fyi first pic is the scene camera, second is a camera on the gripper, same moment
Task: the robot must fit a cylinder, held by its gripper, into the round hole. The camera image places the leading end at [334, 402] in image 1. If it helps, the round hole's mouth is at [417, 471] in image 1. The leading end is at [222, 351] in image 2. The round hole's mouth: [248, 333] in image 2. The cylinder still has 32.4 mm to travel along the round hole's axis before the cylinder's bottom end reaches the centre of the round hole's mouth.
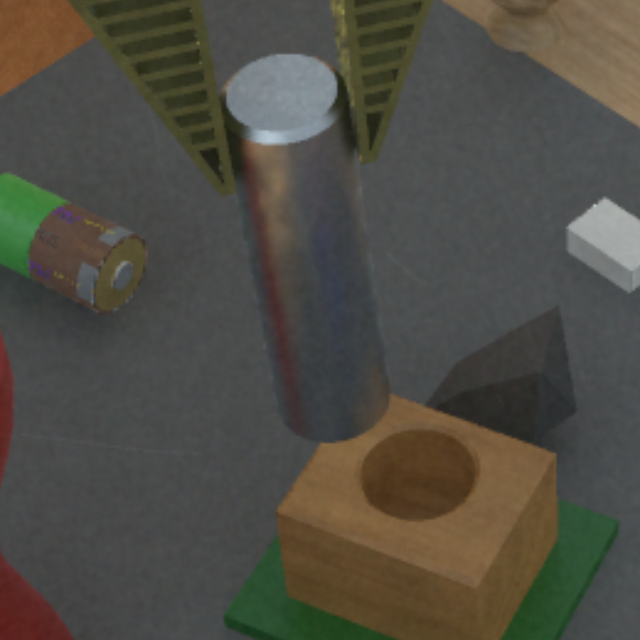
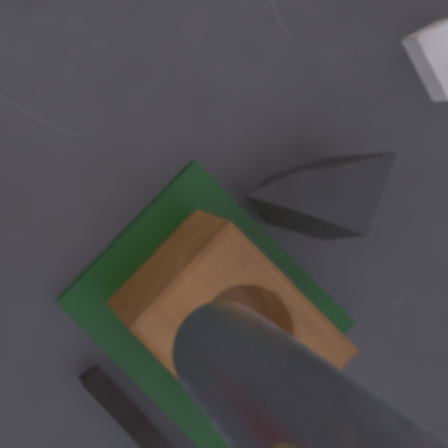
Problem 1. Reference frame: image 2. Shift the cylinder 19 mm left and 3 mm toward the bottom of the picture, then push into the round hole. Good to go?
Not yet. That move goes the wrong way. Tilt the cylinder's rear end 2° right, pivoting on its leading end. Move the cylinder 19 mm right and 3 mm toward the bottom of the picture. Then push it straight in.
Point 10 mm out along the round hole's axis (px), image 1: [415, 447]
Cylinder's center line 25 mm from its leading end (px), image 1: [323, 337]
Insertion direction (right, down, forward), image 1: [0.03, 0.70, 0.71]
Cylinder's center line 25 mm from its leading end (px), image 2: [251, 379]
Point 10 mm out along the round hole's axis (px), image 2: [260, 342]
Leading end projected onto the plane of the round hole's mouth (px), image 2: [188, 323]
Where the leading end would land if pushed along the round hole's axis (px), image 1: [343, 482]
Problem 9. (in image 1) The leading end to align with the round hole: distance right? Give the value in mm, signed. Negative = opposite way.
+20
